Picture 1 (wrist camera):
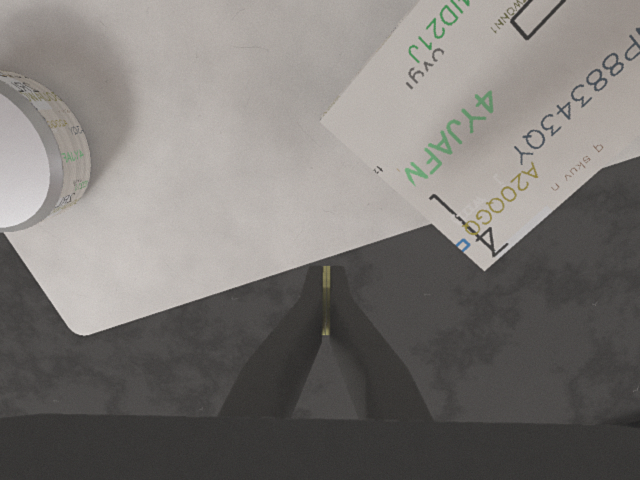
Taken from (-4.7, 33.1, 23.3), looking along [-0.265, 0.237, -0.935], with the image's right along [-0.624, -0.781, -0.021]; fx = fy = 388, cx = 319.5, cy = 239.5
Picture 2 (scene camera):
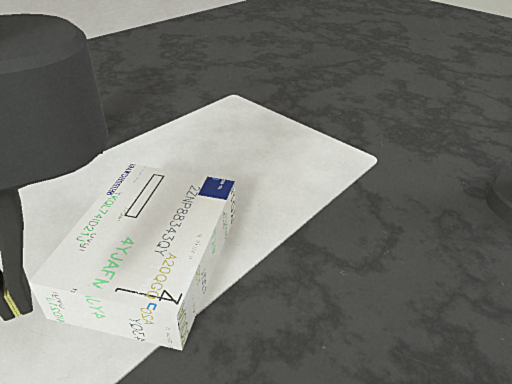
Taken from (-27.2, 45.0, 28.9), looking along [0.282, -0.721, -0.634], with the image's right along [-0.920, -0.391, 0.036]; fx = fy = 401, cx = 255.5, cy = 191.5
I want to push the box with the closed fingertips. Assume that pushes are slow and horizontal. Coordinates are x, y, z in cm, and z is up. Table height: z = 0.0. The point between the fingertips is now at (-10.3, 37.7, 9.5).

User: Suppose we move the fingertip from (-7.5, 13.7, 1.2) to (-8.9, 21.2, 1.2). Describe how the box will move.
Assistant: It slides along with almost no turn.
